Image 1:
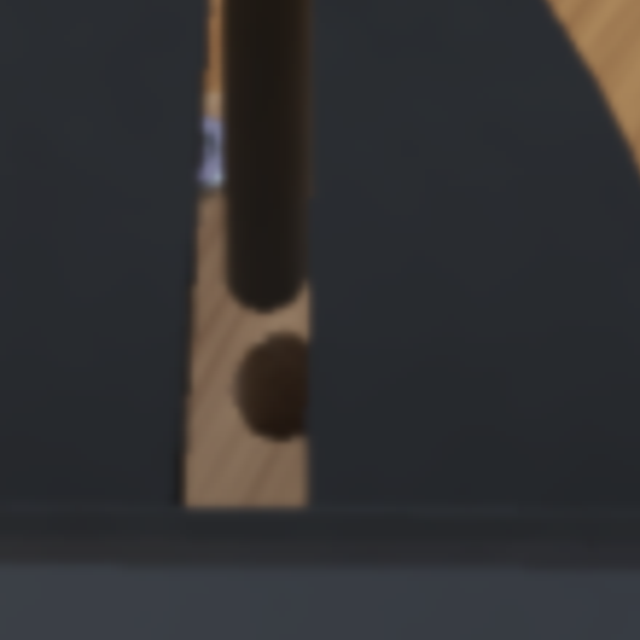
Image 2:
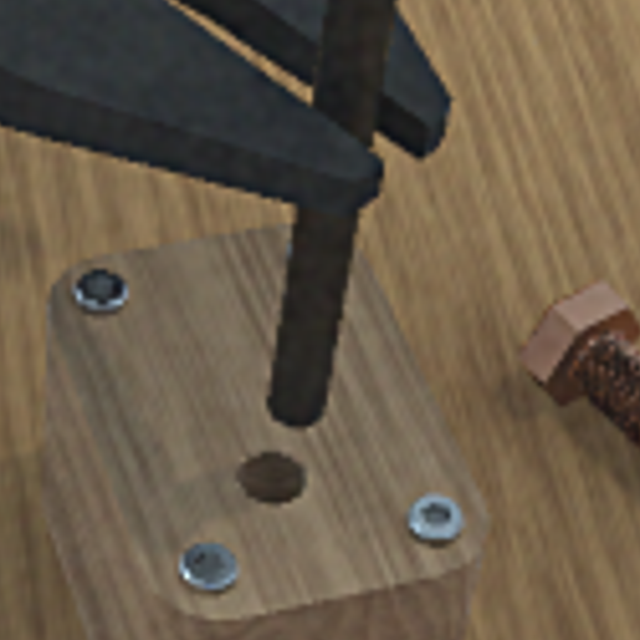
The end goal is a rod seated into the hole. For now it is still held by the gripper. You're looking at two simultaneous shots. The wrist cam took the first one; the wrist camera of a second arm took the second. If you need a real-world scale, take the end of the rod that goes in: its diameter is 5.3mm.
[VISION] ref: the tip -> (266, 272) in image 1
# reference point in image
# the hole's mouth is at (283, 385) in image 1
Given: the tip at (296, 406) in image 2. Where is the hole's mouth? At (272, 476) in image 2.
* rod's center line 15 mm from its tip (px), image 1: (266, 109)
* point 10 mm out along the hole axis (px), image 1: (277, 292)
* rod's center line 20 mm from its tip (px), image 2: (319, 263)
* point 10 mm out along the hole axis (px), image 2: (281, 406)
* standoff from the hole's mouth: 1.02 cm
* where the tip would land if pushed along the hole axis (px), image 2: (286, 478)
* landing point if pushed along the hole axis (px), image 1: (272, 367)
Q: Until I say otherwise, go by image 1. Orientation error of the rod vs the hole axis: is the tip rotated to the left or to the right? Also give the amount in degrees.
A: left, 2.6°
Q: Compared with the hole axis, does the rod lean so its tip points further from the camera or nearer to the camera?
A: nearer
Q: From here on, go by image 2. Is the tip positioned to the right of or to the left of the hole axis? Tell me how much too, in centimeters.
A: right, 0.13 cm
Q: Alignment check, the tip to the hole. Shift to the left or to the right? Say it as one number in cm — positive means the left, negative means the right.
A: 0.13
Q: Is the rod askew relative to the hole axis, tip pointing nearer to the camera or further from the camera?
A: further
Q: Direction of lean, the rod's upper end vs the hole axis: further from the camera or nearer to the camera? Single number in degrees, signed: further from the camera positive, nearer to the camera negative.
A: -3.6
